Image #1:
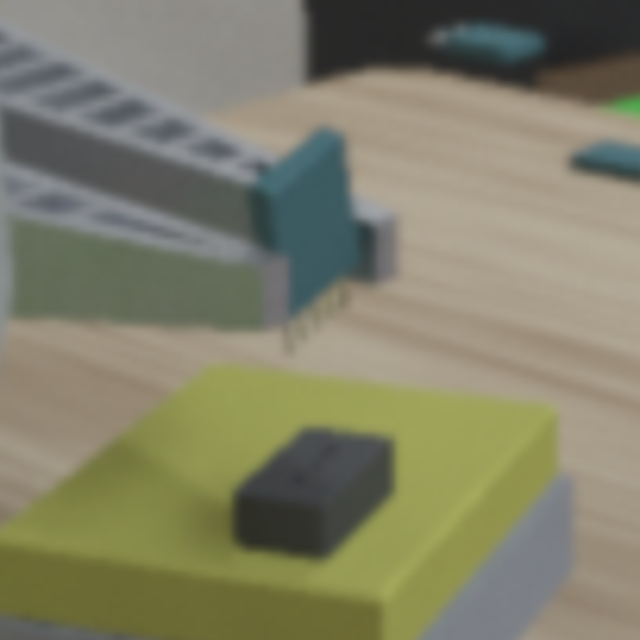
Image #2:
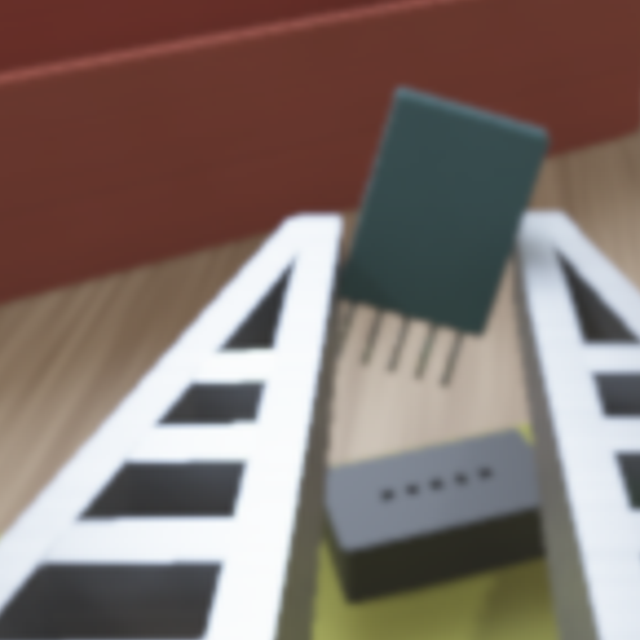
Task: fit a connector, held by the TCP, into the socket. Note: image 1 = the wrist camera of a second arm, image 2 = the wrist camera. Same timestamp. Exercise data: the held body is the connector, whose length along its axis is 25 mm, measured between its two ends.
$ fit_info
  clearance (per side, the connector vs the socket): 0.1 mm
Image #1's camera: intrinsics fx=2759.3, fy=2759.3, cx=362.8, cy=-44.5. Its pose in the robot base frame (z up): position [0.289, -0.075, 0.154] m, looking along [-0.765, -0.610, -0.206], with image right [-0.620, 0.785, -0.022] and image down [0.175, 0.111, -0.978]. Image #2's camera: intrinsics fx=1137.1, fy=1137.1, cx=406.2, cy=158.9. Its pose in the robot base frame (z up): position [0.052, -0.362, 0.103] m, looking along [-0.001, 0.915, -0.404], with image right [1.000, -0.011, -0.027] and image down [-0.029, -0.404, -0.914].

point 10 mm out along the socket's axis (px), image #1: (312, 383)

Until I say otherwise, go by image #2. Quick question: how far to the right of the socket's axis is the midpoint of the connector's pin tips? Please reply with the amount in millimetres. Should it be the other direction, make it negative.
-4.1

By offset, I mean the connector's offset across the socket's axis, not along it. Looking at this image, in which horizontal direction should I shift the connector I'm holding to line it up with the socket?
To the right.

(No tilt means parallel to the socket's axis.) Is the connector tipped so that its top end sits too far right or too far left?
right
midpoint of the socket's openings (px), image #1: (315, 464)
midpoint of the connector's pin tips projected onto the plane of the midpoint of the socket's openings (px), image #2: (395, 501)

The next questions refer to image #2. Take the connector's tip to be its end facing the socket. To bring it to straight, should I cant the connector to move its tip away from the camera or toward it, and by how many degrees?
Tip away from the camera, 10°
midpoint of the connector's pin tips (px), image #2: (390, 371)
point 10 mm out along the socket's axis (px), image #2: (435, 400)
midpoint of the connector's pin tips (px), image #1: (317, 328)
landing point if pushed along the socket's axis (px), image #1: (320, 448)
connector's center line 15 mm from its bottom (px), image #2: (439, 221)
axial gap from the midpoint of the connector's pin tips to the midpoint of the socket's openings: 15.2 mm

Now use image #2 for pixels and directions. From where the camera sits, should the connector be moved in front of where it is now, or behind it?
behind

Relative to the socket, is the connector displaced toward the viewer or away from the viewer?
Toward the viewer
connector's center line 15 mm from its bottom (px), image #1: (305, 229)

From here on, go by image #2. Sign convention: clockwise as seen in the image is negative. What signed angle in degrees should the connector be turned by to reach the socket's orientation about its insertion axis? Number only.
17

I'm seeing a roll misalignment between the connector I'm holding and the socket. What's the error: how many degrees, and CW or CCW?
17° CW
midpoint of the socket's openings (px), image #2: (437, 484)
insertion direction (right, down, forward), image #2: [0.03, 0.91, 0.40]
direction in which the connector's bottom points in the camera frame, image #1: [0.09, 0.84, 0.53]

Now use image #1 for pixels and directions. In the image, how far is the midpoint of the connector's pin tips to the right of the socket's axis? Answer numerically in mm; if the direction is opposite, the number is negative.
0.8

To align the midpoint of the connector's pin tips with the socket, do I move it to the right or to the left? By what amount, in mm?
0.8 mm left
